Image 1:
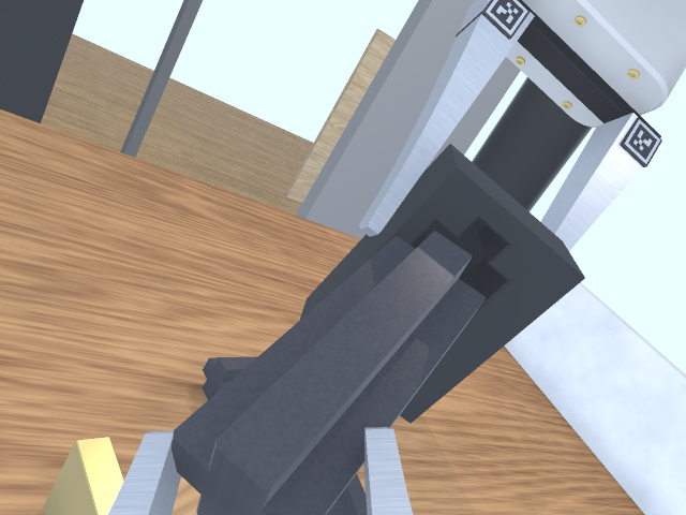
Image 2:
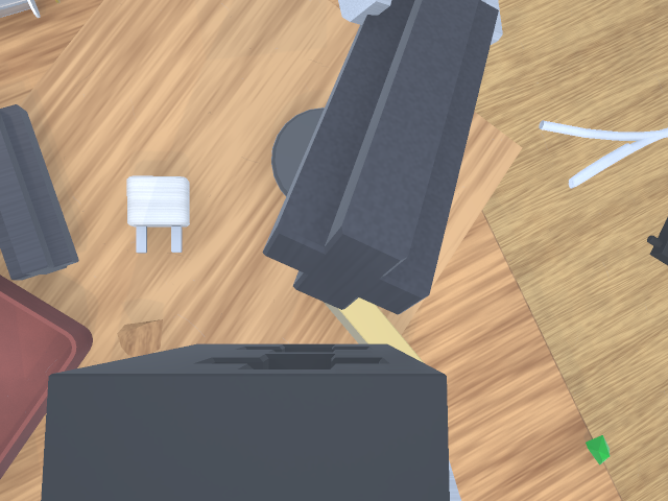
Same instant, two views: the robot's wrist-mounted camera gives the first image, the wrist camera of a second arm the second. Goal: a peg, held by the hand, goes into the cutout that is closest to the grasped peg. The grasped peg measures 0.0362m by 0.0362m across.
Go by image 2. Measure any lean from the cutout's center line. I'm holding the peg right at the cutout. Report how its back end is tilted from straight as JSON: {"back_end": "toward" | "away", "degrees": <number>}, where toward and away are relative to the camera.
{"back_end": "away", "degrees": 22}

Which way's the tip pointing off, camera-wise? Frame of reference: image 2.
Toward the camera.

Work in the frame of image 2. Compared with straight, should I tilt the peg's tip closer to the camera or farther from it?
Farther from the camera.

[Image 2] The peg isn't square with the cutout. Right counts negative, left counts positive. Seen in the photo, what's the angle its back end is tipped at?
-18°

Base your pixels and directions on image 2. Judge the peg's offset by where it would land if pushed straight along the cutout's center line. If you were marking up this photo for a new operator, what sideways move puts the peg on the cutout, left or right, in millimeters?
Left, 10.3 mm

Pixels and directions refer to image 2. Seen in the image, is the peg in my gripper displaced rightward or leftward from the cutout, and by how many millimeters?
Rightward, 10.3 mm

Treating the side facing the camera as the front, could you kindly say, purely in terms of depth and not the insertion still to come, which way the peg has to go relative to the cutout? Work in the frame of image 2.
Toward the front
